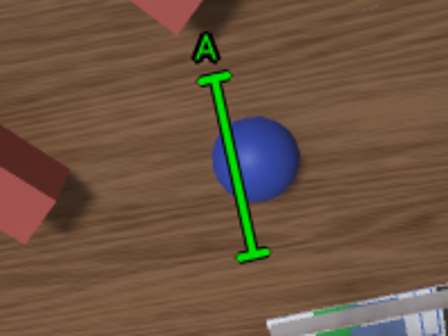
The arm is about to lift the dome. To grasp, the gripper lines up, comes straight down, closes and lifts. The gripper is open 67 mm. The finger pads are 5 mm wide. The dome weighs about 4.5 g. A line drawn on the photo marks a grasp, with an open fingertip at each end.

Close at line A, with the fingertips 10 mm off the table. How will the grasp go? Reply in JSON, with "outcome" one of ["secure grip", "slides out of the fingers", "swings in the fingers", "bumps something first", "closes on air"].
{"outcome": "slides out of the fingers"}
